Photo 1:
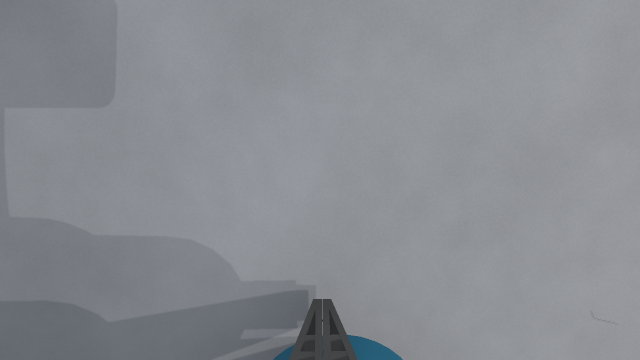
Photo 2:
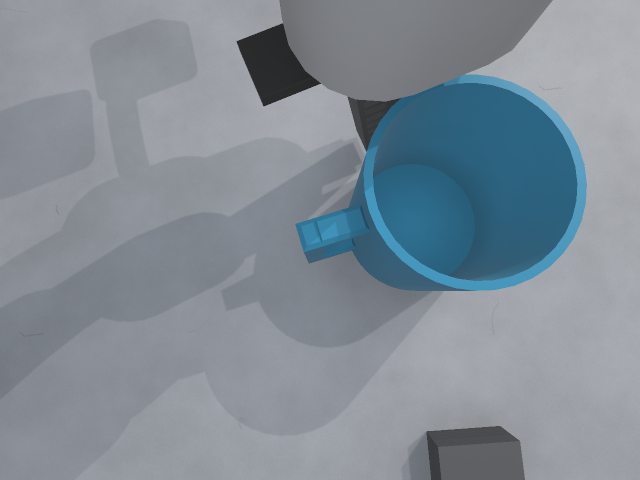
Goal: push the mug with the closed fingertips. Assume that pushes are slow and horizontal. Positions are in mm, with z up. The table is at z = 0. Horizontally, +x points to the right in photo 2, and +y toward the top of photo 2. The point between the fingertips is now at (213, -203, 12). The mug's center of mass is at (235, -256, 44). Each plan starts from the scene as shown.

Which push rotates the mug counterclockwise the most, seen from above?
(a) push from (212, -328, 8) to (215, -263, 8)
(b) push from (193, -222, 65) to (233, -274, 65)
(b)
